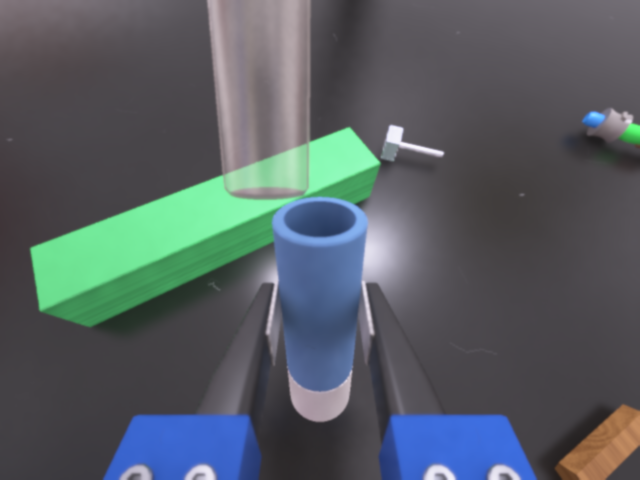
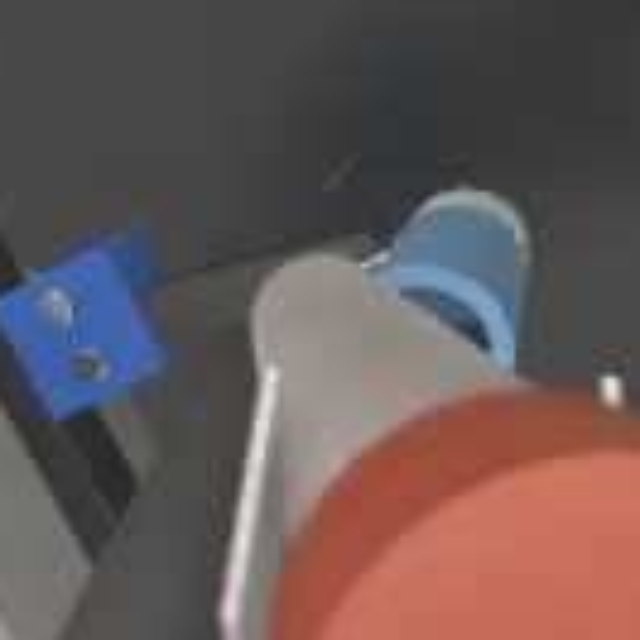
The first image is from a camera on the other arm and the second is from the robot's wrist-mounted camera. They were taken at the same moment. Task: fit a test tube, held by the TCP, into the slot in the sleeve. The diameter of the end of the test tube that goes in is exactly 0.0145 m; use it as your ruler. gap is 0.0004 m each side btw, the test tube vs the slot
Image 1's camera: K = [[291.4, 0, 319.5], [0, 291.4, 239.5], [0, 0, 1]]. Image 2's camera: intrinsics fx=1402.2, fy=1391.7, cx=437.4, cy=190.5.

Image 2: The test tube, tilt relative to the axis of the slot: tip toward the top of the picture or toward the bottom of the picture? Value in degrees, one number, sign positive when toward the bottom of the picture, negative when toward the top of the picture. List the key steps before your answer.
Tip at (321, 322)
50 mm back along its center line: (372, 402)
If it were straight, that would be at (194, 480)
The difference has a component of 75.2 px toward the top of the picture
At about 14.05 px/mm, that's 75.2 / 14.05 = 5.4 mm
Its back end leans asin(5.4 / 50) = 6° that way, so its tip points toward the bottom of the picture
=> 6
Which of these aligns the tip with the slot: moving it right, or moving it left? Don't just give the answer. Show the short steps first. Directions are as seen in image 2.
Tip at (321, 322), slot at (422, 354)
Gap along the axis ≈ 8.5 mm
Pushed straight in, it lands at (334, 306)
Its miss has a component of 87.8 px left
Scale that way ≈ 9.05 px/mm
Offset = 87.8 / 9.05 = 9.7 mm
=> right
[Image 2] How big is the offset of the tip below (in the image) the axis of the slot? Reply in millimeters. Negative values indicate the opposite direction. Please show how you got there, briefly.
Tip at (321, 322), slot at (422, 354)
Gap along the axis ≈ 8.5 mm
Pushed straight in, it lands at (334, 306)
Its miss has a component of 46.5 px toward the top of the picture
Scale that way ≈ 8.87 px/mm
Offset = 46.5 / 8.87 = 5.2 mm
=> -5.2
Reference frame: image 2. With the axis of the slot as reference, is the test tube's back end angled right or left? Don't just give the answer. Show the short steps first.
Tip at (321, 322)
50 mm back along its center line: (372, 402)
If it were straight, that would be at (194, 480)
The difference has a component of 173.3 px right
At about 14.4 px/mm, that's 173.3 / 14.4 = 12.0 mm
Its back end leans asin(12.0 / 50) = 14° that way, so its tip points left
=> right
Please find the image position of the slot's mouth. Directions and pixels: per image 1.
(320, 217)
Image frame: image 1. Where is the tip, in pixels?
(267, 192)
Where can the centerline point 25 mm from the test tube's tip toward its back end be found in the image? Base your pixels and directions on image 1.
(261, 24)
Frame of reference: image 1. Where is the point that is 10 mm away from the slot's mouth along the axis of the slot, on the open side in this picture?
(320, 171)
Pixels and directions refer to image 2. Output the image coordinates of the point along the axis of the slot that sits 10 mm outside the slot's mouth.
(412, 377)
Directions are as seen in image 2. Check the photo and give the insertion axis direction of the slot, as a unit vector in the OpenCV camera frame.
[0.09, -0.12, 0.99]
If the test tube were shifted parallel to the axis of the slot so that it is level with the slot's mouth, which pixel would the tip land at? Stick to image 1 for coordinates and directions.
(272, 233)
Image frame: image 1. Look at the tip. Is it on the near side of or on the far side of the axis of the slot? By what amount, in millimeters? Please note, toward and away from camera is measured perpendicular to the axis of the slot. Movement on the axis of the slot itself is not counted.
near side, 5.2 mm
